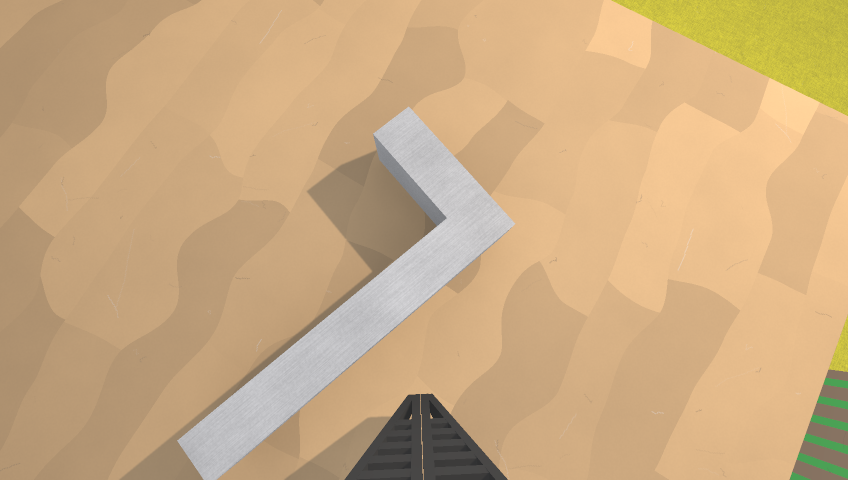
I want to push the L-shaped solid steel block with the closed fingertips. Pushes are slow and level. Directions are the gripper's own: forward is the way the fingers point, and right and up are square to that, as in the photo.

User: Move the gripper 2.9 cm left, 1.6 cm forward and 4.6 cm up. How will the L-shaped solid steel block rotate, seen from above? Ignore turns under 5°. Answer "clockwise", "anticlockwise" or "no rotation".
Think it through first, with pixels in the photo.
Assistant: The push goes from (420, 399) to (343, 274).
In the photo, it goes mostly up.
The center of mass is at (378, 285).
The push's line passes left of the center of mass.
Pushing up, left of the center of mass, turns it clockwise.
Answer: clockwise

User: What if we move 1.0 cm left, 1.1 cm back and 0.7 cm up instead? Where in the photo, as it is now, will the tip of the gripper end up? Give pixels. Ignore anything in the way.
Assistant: (390, 399)
